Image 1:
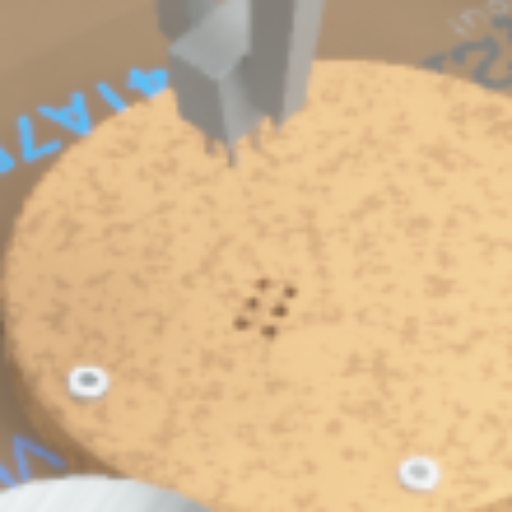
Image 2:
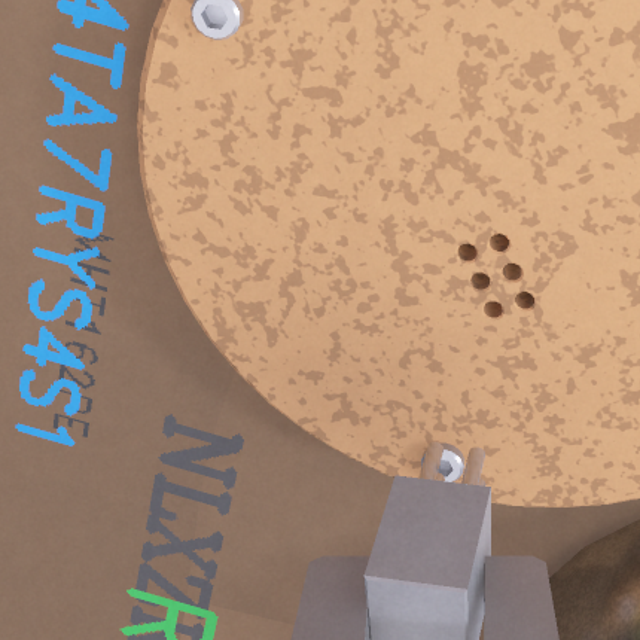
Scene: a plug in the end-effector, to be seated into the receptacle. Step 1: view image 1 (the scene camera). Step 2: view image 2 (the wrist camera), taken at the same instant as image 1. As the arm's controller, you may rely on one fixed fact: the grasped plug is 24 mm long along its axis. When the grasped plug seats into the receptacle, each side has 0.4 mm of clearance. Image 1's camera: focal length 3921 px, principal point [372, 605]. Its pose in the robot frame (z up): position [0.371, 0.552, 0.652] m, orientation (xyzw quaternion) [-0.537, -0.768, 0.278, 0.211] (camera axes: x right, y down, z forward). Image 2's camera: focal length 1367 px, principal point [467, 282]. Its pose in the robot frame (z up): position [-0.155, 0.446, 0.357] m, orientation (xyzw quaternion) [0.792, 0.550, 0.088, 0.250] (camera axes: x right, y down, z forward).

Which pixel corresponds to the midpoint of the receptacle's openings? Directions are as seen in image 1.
[265, 306]
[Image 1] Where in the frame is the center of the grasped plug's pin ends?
[244, 139]
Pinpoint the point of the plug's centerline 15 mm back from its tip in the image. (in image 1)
[233, 73]
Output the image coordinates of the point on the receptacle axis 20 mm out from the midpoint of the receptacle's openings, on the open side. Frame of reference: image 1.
[265, 220]
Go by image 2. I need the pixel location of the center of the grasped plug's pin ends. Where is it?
[457, 480]
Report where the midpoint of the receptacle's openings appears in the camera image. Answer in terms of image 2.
[495, 277]
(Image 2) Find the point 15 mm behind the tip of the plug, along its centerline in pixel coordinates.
[433, 573]
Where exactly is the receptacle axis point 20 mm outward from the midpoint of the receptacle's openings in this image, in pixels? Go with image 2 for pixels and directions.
[478, 350]
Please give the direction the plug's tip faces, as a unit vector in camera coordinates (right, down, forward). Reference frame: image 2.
[0.18, -0.59, 0.78]
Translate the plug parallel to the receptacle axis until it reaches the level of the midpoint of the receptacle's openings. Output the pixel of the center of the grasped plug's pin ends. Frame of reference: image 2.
[496, 308]
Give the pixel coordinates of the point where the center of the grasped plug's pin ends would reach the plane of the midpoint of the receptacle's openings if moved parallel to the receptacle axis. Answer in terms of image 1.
[244, 322]
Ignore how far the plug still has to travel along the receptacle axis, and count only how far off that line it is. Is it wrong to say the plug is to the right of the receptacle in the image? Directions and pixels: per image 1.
Yes
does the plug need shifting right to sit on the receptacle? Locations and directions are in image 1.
yes
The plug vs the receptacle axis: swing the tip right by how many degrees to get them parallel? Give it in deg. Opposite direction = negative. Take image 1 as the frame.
-6.7
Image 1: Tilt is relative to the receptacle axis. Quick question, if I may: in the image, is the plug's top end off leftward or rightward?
It is off 6.7° leftward.
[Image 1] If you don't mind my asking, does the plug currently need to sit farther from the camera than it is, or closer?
farther
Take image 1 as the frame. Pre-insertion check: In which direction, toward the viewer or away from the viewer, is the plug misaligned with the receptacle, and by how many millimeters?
Toward the viewer, 4.0 mm
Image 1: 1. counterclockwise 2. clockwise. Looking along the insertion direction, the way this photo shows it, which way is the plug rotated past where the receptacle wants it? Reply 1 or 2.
2
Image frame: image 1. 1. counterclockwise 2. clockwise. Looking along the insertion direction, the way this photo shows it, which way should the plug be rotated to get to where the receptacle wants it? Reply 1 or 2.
1
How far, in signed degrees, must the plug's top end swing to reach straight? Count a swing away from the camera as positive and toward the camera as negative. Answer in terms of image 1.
+3.6°
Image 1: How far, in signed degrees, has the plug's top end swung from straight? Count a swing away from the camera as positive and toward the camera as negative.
-3.6°
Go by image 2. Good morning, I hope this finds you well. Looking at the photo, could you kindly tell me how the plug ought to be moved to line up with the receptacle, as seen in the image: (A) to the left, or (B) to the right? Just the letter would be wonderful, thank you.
A
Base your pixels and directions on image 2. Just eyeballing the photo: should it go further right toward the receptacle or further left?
It should go further left.
